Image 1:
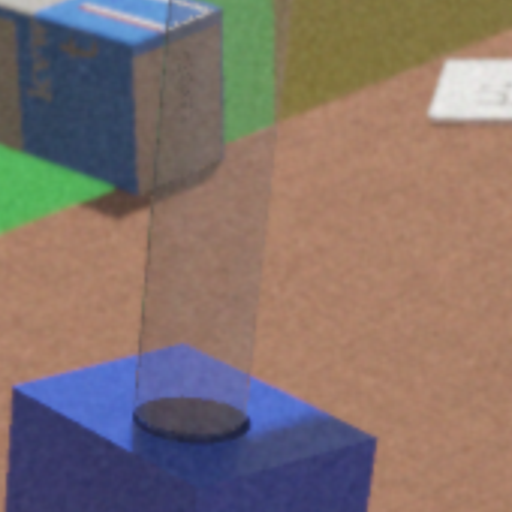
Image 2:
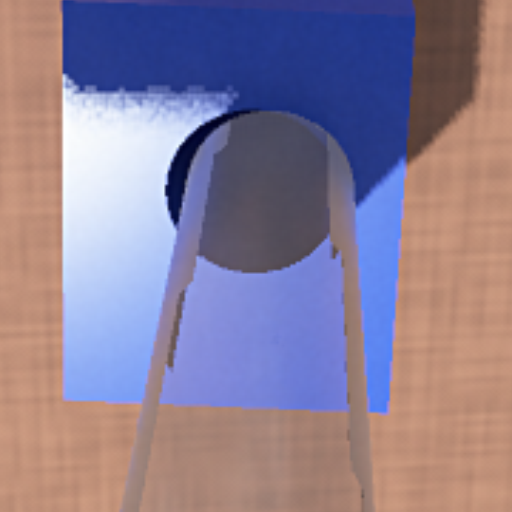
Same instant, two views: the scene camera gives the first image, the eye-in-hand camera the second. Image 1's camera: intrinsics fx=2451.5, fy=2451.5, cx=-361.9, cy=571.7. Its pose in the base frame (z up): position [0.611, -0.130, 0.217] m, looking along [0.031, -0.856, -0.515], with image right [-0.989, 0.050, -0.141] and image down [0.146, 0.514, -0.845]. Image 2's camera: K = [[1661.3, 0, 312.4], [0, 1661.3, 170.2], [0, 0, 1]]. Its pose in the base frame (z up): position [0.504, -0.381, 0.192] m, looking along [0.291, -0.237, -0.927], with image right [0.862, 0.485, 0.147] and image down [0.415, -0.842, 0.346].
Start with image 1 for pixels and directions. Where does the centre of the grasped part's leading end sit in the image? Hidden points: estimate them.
[188, 417]
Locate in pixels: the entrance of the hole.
[191, 419]
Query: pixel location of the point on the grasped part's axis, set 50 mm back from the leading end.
[224, 51]
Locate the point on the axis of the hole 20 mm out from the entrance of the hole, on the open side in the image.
[205, 280]
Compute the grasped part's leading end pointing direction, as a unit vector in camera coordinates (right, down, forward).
[0.01, 0.89, 0.46]
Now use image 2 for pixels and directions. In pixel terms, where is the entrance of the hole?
[252, 193]
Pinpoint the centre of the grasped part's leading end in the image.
[270, 186]
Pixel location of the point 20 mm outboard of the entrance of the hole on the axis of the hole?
[244, 282]
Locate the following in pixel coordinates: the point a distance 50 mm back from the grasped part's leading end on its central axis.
[251, 471]
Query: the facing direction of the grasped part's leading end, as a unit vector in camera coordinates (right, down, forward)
[0.00, -0.34, 0.94]
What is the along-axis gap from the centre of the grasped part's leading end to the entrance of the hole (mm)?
1.1 mm
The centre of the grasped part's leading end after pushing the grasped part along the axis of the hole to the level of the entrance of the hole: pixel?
[271, 181]
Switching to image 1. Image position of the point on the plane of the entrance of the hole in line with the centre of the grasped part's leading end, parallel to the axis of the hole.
[188, 425]
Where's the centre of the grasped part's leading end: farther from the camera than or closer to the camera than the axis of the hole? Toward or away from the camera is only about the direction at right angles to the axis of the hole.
closer
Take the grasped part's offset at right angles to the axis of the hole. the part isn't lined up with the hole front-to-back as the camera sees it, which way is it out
forward, toward the camera
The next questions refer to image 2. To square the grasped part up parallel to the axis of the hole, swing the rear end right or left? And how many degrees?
0°
